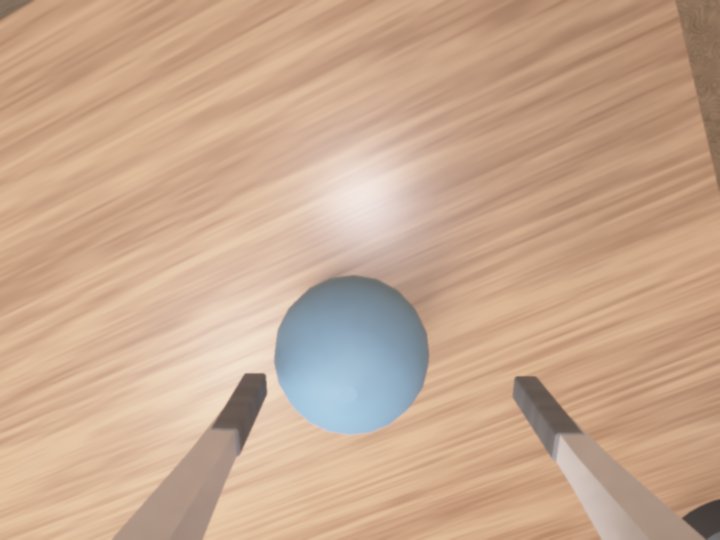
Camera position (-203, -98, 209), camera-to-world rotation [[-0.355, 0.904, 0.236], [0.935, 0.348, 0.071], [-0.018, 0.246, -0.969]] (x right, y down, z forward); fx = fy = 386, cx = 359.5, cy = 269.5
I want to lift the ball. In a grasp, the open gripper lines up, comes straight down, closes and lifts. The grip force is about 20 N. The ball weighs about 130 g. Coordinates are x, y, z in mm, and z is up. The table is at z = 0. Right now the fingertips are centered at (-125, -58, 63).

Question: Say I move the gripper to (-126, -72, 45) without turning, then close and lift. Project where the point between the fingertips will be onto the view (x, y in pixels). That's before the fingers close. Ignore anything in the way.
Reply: (359, 352)

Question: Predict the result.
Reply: It's held firmly, and lifts cleanly.

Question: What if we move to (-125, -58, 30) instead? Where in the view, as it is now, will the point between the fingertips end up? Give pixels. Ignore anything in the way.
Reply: (385, 350)

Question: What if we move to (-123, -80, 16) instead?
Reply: (345, 327)

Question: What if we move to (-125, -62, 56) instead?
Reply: (380, 373)

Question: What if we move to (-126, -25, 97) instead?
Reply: (484, 466)

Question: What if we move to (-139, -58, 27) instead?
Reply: (395, 324)

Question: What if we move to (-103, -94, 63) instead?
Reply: (292, 400)

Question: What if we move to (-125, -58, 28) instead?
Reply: (385, 348)
